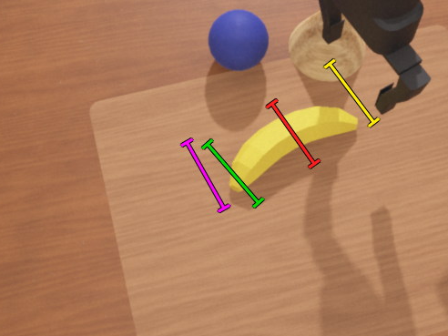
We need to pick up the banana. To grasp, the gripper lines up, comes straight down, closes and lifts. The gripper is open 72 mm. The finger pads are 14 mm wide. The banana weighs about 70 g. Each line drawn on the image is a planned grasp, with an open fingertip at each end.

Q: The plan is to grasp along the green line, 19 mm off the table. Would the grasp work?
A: No
